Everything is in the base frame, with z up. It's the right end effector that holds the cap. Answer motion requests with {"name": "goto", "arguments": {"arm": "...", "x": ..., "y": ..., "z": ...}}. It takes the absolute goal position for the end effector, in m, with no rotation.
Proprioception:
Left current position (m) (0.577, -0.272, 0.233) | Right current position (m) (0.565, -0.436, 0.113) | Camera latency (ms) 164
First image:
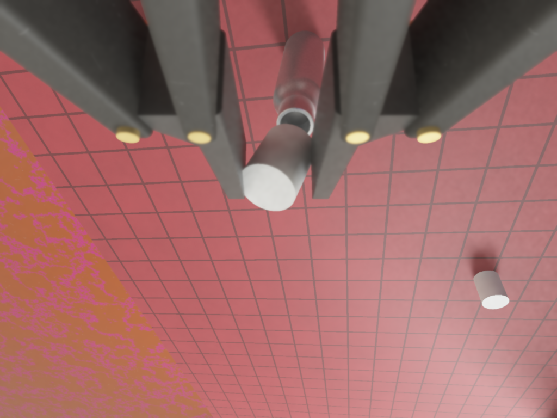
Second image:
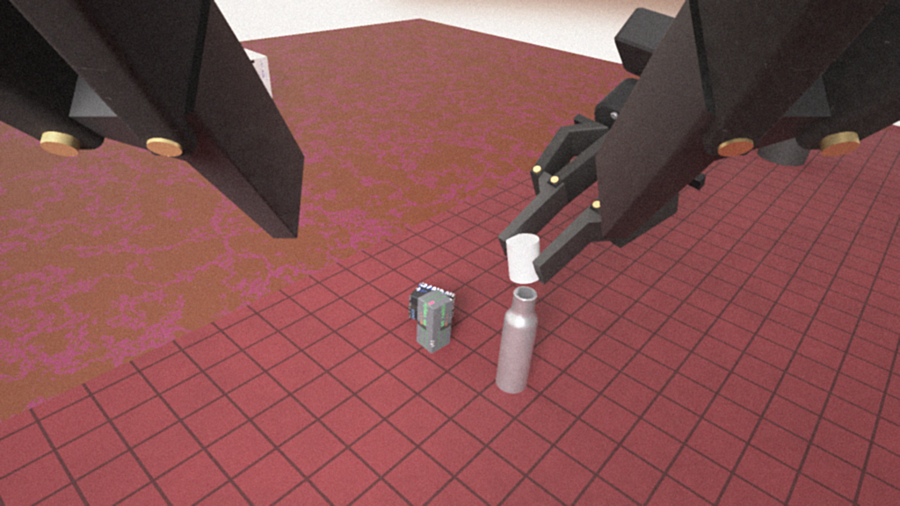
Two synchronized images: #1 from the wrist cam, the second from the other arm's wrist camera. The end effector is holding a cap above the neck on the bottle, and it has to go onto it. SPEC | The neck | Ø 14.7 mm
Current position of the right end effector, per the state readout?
(0.565, -0.436, 0.113)
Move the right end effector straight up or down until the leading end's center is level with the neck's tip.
{"name": "goto", "arguments": {"arm": "right", "x": 0.565, "y": -0.436, "z": 0.100}}
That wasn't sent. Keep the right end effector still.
{"name": "goto", "arguments": {"arm": "right", "x": 0.565, "y": -0.436, "z": 0.113}}
